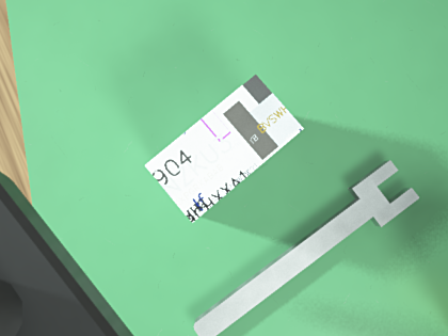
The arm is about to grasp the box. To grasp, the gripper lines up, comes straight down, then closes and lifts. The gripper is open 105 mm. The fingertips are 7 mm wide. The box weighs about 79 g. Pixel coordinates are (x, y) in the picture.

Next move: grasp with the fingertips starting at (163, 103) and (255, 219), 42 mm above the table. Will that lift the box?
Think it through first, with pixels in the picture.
Way in: clear.
The fingers overlap it by 36 mm from their tips.
Width at the pads: 44 mm
Once gripped, the pads press on it head-on.
Weight: about 79 g
Center of mass: (222, 154), 11 mm horizontally from the middle of where it's gripped
The pads can hold that.
Answer: Yes.
